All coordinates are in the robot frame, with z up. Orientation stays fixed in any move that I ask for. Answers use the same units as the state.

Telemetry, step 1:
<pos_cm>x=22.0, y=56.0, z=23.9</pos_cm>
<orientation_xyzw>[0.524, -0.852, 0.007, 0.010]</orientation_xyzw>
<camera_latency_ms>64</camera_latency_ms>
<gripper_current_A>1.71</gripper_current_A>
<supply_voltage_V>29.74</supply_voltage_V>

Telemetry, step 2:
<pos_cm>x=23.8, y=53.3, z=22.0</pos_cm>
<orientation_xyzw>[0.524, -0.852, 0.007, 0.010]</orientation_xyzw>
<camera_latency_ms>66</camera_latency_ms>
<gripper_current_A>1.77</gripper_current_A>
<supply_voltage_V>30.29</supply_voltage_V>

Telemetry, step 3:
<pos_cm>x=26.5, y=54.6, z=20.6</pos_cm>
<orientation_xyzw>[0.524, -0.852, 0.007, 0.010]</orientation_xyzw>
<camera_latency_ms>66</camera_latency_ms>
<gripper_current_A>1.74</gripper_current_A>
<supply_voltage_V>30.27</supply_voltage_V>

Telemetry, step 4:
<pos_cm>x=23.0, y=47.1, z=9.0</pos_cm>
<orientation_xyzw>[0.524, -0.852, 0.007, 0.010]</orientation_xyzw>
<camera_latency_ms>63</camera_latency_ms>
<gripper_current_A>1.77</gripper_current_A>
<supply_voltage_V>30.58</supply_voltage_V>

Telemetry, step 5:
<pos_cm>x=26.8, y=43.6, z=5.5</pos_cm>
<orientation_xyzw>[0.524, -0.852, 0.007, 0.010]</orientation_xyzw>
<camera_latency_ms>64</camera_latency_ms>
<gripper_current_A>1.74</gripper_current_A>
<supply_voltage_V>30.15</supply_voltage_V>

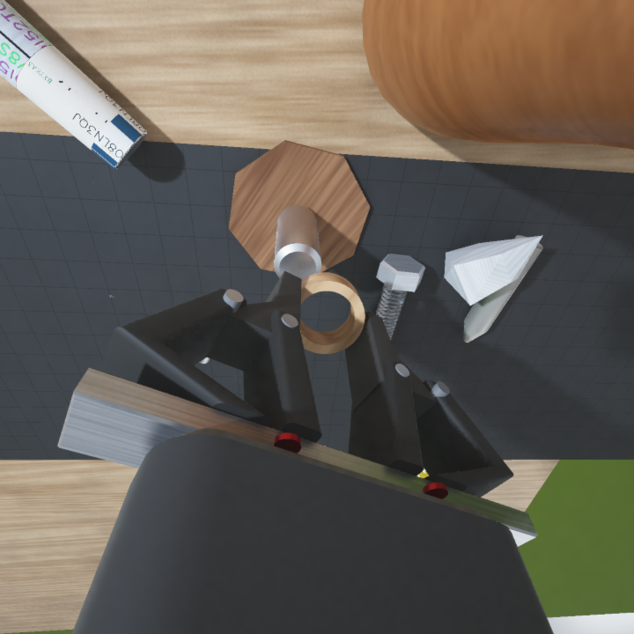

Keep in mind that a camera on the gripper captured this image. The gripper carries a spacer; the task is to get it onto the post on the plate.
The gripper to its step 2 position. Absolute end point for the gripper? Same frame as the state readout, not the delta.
x=23.8, y=53.3, z=22.0
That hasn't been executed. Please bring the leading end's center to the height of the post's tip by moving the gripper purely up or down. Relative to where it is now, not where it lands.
x=0.0, y=0.0, z=-0.8
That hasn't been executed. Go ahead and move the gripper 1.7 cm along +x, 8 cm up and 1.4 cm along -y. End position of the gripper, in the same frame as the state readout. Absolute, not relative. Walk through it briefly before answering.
Now at x=26.8, y=43.6, z=5.5
Move by x=1.7, y=-1.4, z=8.0
x: 26.8 + 1.7 = 28.5
y: 43.6 - 1.4 = 42.2
z: 5.5 + 8.0 = 13.5
Answer: x=28.5, y=42.2, z=13.5
